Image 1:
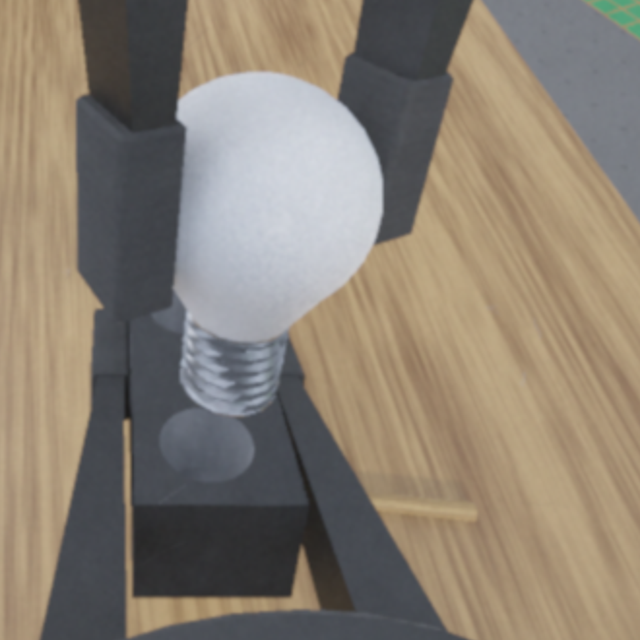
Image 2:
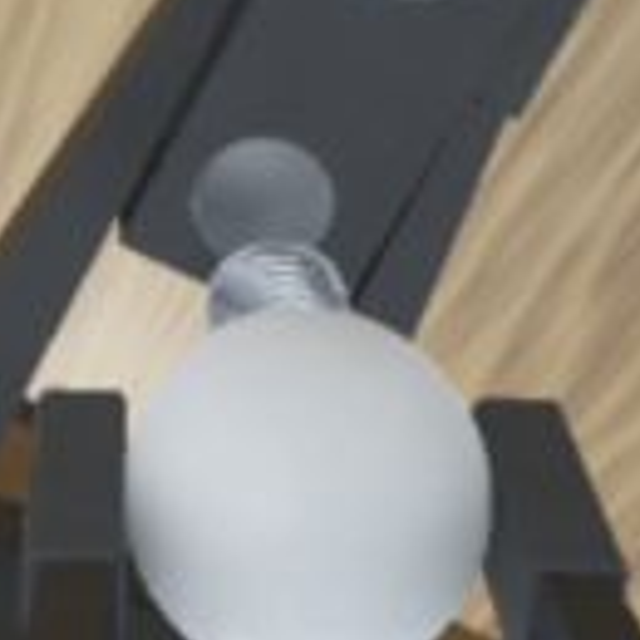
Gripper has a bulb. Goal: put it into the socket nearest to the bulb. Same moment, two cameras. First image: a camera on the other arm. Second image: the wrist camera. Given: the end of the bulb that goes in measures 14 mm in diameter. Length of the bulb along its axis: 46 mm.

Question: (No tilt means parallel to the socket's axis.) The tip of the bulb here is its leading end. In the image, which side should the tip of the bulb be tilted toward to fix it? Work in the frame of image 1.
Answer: Right
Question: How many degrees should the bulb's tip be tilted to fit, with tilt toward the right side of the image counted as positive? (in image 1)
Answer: 2°
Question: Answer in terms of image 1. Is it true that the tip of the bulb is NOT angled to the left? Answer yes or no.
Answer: no
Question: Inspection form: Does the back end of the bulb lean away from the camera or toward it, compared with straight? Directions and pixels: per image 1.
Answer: The back end leans 2° toward the camera.
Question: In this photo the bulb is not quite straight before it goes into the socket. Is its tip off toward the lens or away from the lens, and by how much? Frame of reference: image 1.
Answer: Away from the lens, 2°
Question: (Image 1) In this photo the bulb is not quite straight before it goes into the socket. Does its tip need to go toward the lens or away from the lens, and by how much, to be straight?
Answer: Toward the lens, 2°
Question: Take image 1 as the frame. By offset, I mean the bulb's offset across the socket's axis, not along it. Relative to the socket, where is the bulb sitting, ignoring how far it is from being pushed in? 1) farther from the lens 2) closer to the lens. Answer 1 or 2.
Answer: 2
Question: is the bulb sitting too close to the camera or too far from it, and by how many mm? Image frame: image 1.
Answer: too close to the camera, 3 mm
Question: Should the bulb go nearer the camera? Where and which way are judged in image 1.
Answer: No
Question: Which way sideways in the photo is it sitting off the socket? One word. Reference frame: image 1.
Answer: right
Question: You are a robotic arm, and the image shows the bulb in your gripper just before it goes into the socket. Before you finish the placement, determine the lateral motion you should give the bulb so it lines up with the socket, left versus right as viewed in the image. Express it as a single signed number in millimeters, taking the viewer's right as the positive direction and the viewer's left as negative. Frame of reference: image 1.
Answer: -2 mm
